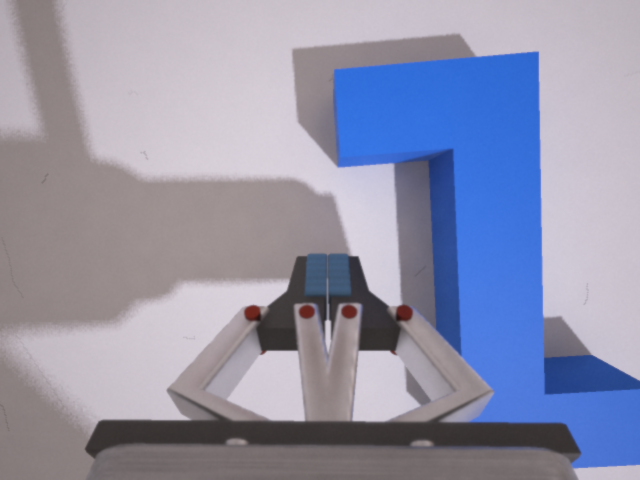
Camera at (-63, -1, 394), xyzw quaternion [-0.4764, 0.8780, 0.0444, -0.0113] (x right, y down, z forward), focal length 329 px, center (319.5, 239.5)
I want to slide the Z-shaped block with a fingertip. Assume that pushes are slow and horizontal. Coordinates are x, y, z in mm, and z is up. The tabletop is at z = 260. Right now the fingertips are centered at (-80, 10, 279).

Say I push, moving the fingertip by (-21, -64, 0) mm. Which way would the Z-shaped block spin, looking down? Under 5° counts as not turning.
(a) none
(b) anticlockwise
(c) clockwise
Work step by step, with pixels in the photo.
The push goes from (327, 267) to (518, 218).
In the photo, it goes mostly right.
The center of mass is at (481, 268). Projected to the push's height, it's at (490, 271).
The push's line passes above the center of mass.
Pushing right, above the center of mass, turns it clockwise.
Answer: c
